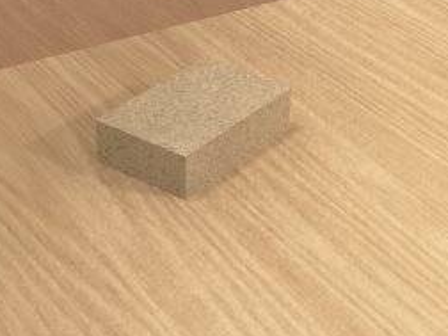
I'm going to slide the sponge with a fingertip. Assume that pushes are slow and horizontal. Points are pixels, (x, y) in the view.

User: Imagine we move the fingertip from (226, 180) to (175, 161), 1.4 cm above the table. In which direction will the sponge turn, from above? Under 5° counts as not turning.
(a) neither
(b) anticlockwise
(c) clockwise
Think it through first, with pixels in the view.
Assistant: In the view, it goes mostly left.
The center of mass is at (195, 124).
The push's line passes below the center of mass.
Pushing left, below the center of mass, turns it clockwise.
Answer: c
